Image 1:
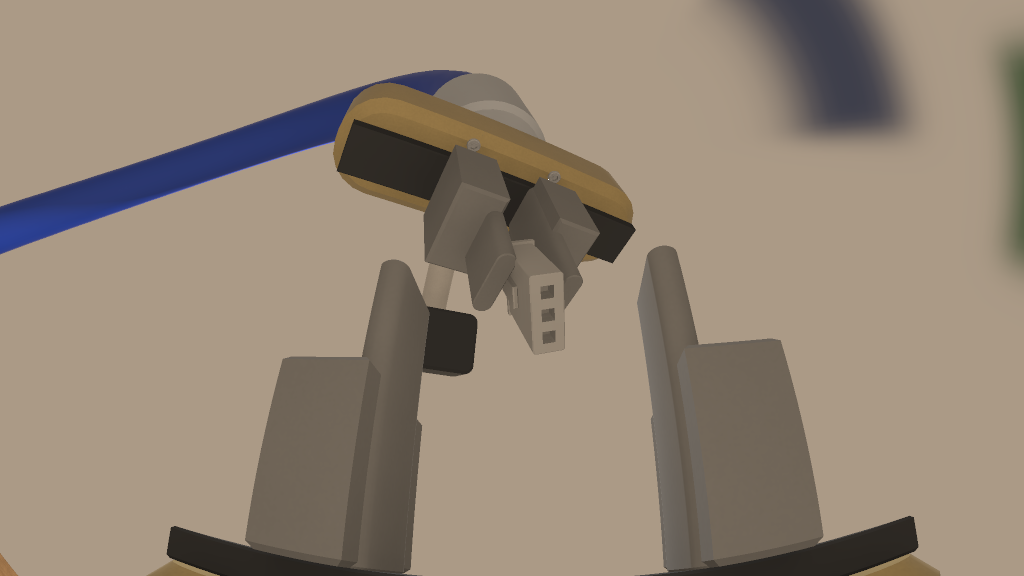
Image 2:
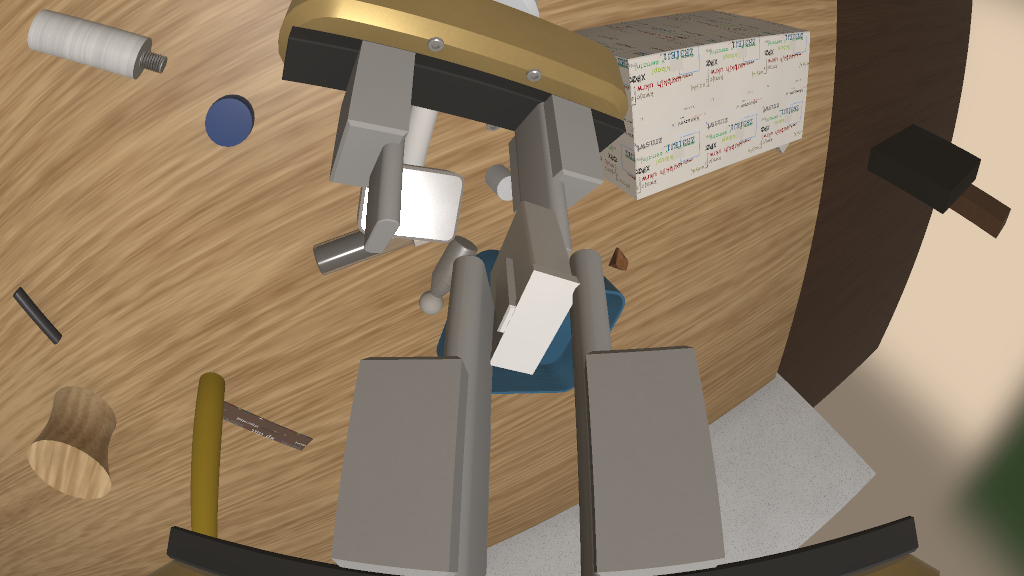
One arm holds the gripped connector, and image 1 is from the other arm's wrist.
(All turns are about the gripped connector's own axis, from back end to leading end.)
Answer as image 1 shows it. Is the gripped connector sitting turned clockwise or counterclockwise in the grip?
counterclockwise
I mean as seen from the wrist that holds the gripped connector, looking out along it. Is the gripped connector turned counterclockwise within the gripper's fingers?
no
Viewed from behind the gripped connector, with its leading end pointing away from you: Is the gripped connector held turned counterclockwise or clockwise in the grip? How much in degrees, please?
clockwise, 26 degrees
